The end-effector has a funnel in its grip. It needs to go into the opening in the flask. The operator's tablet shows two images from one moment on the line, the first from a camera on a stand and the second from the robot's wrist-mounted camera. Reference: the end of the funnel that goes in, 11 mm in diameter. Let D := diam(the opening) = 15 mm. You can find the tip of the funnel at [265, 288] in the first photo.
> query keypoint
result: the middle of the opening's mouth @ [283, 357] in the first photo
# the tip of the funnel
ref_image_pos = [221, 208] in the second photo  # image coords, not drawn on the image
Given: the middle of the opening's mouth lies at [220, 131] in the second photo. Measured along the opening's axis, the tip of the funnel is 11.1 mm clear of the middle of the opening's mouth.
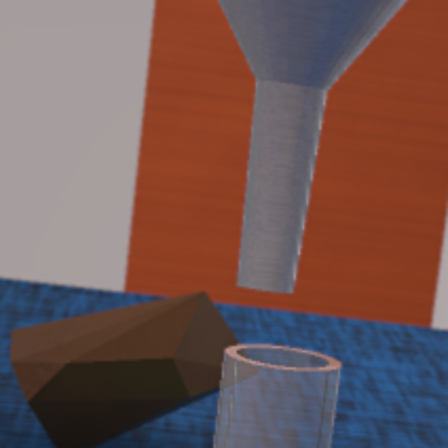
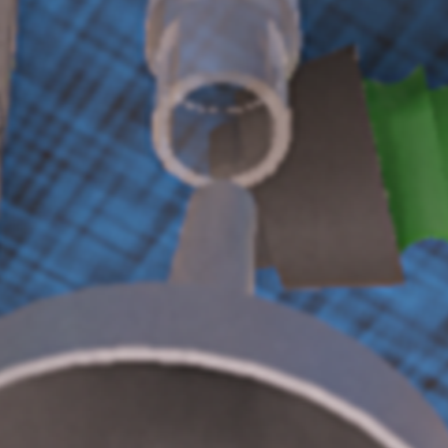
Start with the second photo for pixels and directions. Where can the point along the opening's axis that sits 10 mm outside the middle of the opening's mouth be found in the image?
[220, 168]

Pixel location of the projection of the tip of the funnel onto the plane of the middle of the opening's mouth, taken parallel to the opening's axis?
[222, 166]

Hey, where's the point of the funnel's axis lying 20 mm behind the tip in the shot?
[210, 287]

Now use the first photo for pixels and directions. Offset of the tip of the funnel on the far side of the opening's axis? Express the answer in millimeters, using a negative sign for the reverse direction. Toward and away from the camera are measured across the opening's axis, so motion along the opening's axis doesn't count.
-3.5

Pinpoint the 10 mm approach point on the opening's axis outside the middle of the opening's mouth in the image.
[291, 295]

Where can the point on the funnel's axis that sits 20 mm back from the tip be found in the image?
[282, 159]

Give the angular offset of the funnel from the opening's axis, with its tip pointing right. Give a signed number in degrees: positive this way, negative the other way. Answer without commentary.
-1

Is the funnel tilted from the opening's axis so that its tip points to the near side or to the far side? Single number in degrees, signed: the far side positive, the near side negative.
-5

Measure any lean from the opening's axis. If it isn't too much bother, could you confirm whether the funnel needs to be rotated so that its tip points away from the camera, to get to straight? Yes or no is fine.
Yes

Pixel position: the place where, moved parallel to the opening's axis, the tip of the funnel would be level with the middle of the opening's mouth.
[256, 358]

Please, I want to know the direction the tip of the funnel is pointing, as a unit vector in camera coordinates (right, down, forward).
[-0.14, 0.98, 0.11]
